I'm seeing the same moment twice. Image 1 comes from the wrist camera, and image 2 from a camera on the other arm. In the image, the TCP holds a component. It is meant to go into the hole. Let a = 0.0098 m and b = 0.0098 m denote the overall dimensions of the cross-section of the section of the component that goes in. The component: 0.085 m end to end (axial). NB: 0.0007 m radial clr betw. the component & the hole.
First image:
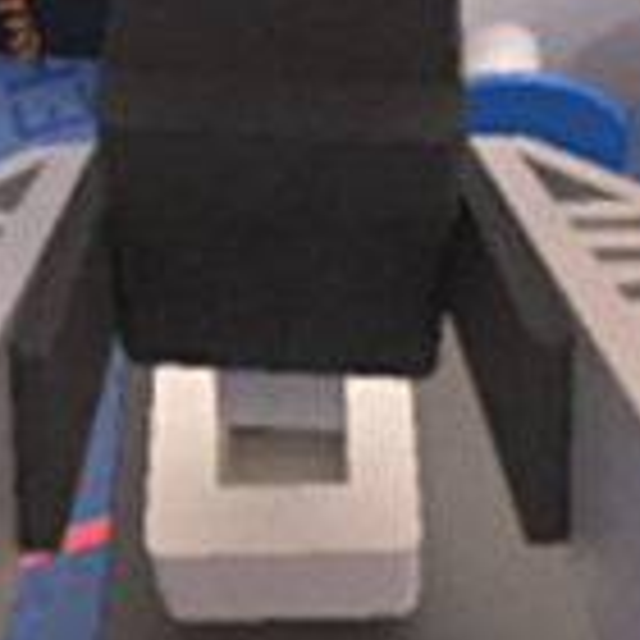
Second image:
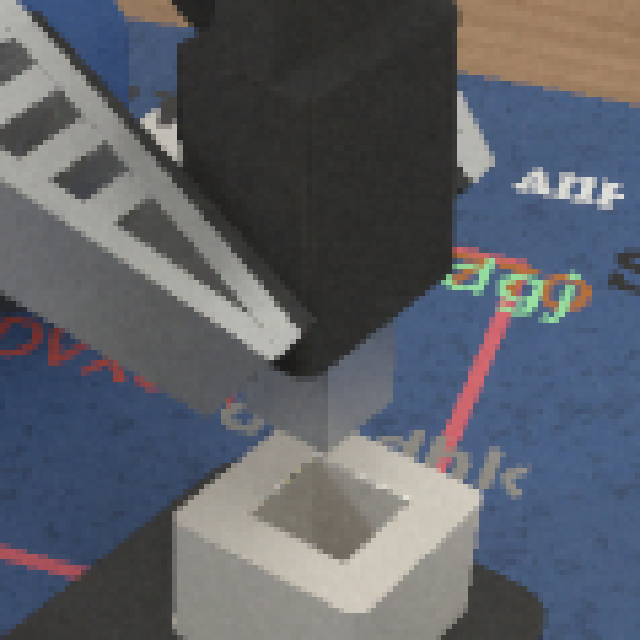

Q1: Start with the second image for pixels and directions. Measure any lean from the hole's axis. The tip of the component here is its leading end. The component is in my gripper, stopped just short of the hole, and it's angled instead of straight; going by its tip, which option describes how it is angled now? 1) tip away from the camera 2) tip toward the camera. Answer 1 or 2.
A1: 1

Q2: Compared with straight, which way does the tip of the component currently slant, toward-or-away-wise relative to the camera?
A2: Away from the camera

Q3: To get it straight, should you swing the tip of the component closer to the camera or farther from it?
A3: closer

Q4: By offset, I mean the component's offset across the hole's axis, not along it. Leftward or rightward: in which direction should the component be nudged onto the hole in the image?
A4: Rightward

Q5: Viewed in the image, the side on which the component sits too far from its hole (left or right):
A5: Left

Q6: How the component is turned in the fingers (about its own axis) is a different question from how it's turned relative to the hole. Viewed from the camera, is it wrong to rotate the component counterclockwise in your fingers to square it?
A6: No

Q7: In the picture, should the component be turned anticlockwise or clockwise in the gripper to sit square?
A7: anticlockwise

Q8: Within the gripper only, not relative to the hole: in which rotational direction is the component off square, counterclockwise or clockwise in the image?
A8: Clockwise

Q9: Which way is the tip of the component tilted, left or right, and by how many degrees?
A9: Right, 2 degrees
